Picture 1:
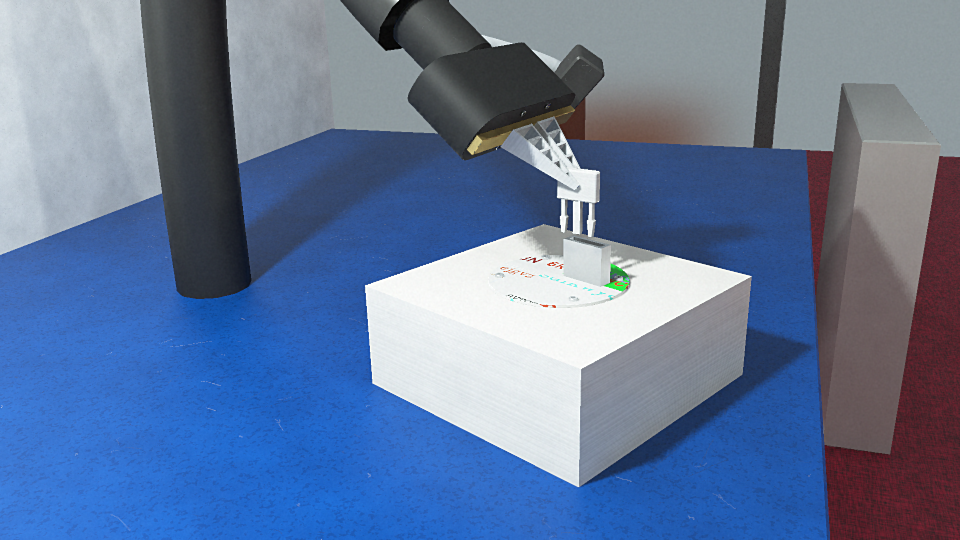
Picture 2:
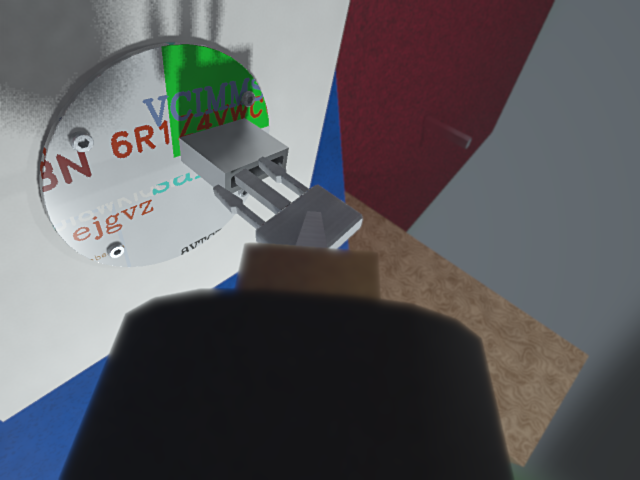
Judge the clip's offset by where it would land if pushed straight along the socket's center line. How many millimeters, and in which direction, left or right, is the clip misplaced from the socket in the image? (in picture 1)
6.8 mm, left

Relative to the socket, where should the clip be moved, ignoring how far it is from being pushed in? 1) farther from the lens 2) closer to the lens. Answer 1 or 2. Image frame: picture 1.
2

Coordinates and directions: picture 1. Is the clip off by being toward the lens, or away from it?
Away from the lens, 10.6 mm.
